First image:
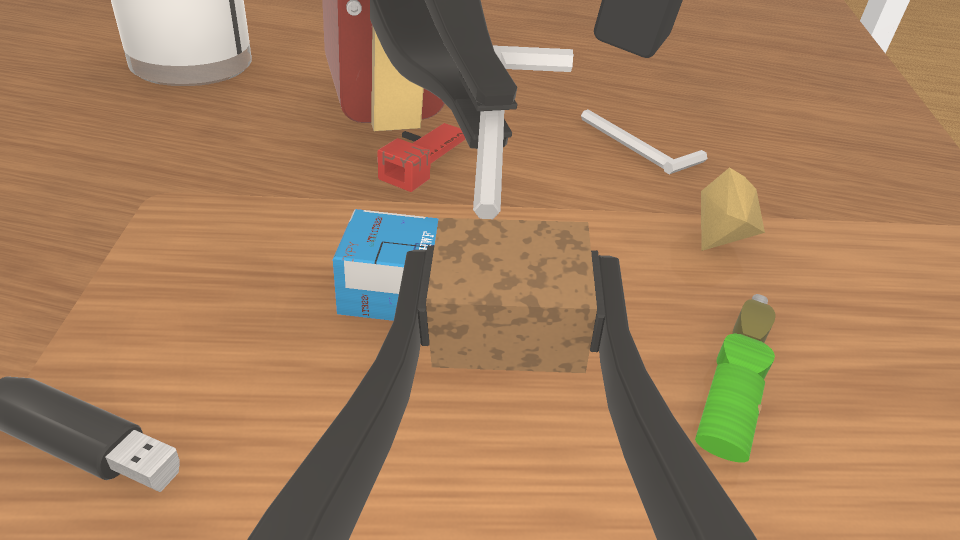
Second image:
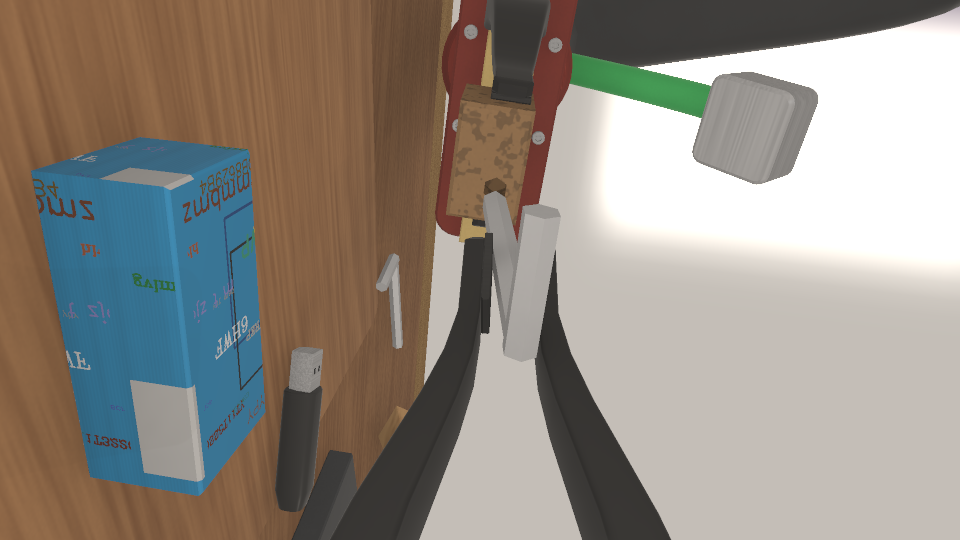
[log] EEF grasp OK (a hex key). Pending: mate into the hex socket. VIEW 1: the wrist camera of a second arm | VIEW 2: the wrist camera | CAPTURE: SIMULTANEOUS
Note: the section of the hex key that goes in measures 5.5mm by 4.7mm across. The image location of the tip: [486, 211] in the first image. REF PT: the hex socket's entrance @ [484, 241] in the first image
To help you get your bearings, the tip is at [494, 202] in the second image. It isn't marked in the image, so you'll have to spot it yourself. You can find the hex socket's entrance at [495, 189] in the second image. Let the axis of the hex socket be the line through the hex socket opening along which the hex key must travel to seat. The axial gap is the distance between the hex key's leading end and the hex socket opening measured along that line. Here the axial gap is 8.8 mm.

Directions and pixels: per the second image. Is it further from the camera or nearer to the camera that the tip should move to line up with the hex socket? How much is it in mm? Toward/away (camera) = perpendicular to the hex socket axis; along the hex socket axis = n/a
0.0 mm
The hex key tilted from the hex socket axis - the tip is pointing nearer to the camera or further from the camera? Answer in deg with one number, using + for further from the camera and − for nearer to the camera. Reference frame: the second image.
-0.6
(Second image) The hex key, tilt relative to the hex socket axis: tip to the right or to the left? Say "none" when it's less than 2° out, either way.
left
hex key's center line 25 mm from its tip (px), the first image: [491, 132]
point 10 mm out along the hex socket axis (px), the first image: [487, 207]
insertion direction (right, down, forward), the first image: [-0.05, 0.70, -0.71]
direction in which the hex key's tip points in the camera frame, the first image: [-0.05, 0.77, -0.64]
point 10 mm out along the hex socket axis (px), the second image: [493, 203]
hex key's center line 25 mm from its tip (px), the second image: [503, 249]
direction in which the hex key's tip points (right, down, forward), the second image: [-0.05, -0.44, 0.90]
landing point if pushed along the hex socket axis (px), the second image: [495, 189]
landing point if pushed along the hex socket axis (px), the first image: [484, 241]
